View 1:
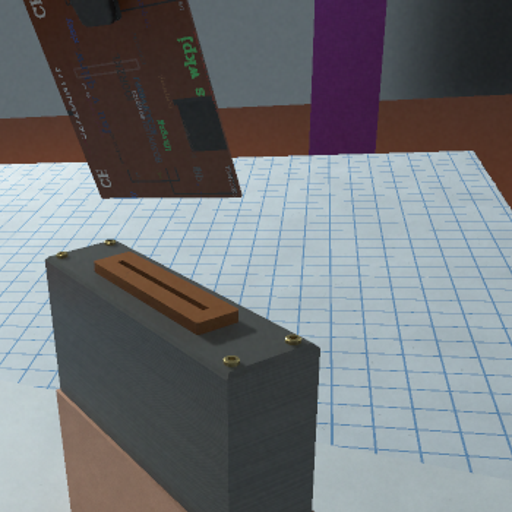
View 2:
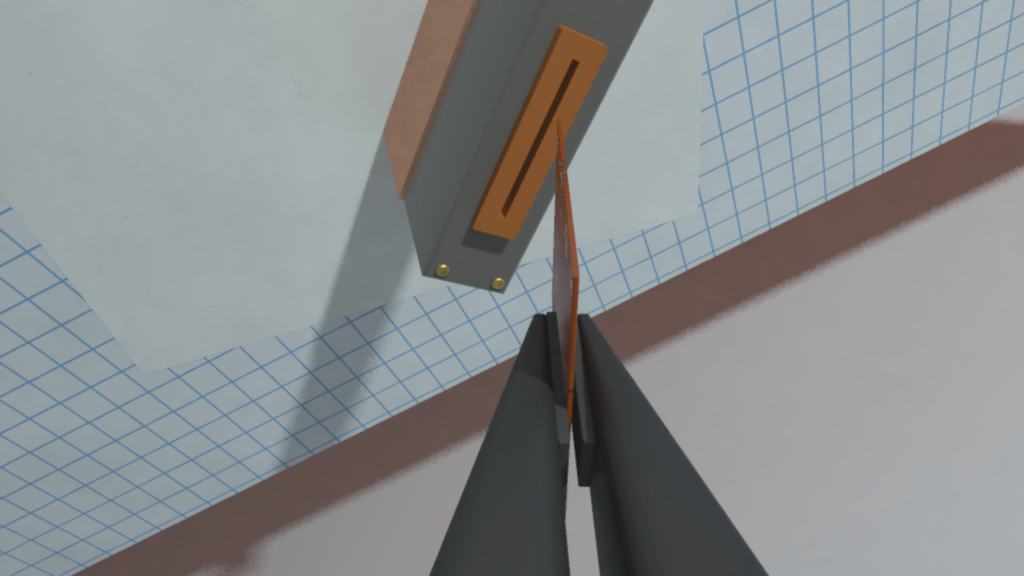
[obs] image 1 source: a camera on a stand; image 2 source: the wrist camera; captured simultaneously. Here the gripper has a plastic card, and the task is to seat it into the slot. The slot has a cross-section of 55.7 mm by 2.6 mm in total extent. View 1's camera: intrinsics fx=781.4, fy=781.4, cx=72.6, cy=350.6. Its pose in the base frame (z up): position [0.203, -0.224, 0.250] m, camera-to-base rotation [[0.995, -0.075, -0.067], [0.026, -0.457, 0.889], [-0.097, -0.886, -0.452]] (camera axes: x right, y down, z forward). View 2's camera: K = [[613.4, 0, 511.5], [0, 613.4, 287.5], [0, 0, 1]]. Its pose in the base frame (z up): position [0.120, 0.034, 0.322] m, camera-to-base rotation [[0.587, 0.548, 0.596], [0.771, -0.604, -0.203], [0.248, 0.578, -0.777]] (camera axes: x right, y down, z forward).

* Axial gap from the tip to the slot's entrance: 32 mm
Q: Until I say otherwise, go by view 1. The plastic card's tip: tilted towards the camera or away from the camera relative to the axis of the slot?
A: Away
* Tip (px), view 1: [167, 197]
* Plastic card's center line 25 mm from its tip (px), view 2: [558, 253]
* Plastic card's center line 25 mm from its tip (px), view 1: [142, 126]
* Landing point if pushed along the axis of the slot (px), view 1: [171, 290]
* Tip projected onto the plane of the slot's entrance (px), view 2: [525, 165]
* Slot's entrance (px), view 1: [159, 283]
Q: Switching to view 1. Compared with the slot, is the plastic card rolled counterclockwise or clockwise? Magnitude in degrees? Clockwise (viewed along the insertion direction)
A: 24° counterclockwise
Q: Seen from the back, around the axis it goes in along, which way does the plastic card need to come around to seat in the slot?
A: Clockwise
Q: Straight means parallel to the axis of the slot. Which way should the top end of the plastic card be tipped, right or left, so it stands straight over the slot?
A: It should be tipped right.
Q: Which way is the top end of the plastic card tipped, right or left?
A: It's tipped left.
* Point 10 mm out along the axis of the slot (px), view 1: [158, 256]
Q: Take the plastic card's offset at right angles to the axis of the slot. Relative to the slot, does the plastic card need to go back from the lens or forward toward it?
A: Back from the lens, 7 mm.
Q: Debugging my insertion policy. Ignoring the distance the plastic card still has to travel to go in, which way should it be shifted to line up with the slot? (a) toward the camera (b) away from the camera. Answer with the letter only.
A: b
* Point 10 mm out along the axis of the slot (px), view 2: [545, 157]
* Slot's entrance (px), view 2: [536, 144]
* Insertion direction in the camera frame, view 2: [-0.25, -0.58, 0.78]
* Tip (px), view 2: [555, 213]
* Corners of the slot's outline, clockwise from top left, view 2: [572, 58], [579, 61], [504, 219], [498, 217]
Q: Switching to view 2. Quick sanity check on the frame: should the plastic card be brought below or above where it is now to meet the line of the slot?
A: Above
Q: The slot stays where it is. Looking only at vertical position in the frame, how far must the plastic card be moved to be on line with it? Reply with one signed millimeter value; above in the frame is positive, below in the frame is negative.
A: +7 mm
